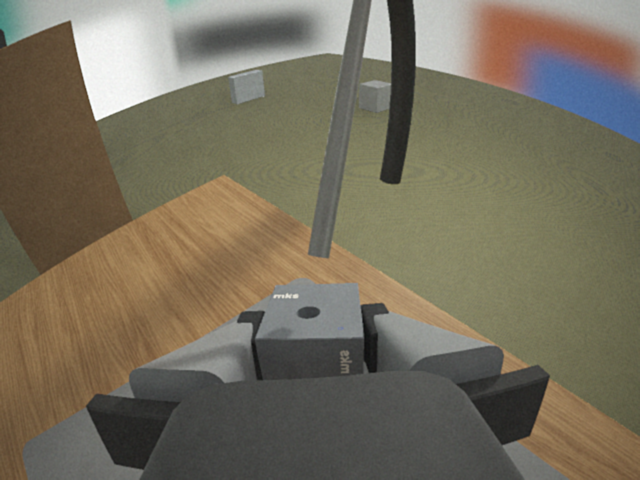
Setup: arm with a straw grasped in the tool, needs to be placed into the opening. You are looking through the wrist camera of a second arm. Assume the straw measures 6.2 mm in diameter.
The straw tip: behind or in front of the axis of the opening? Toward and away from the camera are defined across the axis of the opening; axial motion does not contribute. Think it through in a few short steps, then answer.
Tip at (318, 256), opening at (308, 312)
Gap along the axis ≈ 16.2 mm
Pushed straight in, it lands at (321, 306)
Its miss has a component of 4.9 px away from the viewer
Scale that way ≈ 1.71 px/mm
Offset = 4.9 / 1.71 = 2.9 mm
=> behind
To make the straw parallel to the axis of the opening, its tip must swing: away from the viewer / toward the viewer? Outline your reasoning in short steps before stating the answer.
If it were straight, the straw would be seen about 69° from end-on
It's seen about 85° from end-on
Its tail end leans 85 - 69 = 16° away from the viewer, so its tip points toward the viewer
=> away
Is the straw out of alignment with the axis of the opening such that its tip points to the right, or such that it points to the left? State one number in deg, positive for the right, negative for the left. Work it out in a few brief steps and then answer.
Tip at (318, 256)
50 mm back along its center line: (347, 88)
If it were straight, that would be at (306, 71)
The difference has a component of 43.8 px to the right
At about 3.65 px/mm, that's 43.8 / 3.65 = 12.0 mm
Its tail end leans asin(12.0 / 50) = 14° that way, so its tip points to the left
=> -14
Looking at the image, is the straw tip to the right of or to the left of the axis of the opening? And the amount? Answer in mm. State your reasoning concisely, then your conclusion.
Tip at (318, 256), opening at (308, 312)
Gap along the axis ≈ 16.2 mm
Pushed straight in, it lands at (321, 306)
Its miss has a component of 13.7 px to the right
Scale that way ≈ 3.4 px/mm
Offset = 13.7 / 3.4 = 4.0 mm
=> right, 4.0 mm
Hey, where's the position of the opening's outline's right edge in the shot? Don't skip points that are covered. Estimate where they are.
(320, 311)
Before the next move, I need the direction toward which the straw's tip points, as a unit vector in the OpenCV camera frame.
[-0.17, 0.98, 0.05]
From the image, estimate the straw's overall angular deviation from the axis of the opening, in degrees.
21°
